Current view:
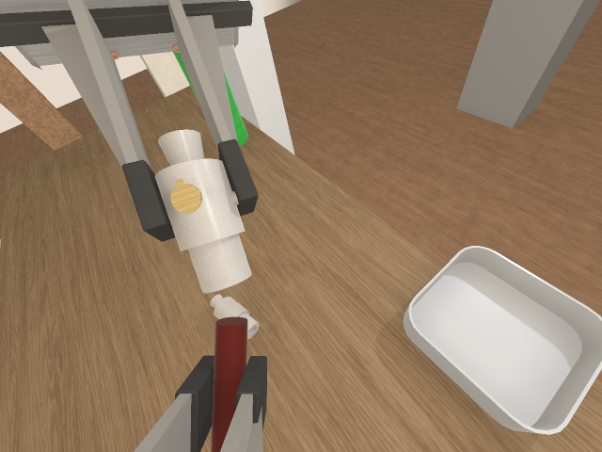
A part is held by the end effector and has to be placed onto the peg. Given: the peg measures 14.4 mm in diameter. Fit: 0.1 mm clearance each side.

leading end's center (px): (228, 282)
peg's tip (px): (232, 321)
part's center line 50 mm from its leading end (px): (193, 178)
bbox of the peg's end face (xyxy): [215, 316, 247, 325]
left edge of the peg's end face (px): (215, 322)
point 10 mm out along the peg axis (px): (232, 299)
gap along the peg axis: 17.7 mm
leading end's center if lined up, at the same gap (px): (233, 282)
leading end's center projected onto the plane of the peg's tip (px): (226, 322)
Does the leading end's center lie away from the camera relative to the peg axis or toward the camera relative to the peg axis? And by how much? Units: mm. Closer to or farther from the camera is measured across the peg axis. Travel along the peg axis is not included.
toward, 0.9 mm
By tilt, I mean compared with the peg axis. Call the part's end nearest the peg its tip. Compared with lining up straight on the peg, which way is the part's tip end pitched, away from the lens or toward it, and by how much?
Away from the lens, 3°
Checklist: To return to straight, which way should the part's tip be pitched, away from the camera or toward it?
The tip should be pitched 3° toward the camera.
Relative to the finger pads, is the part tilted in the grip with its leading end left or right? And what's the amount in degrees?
left, 2°
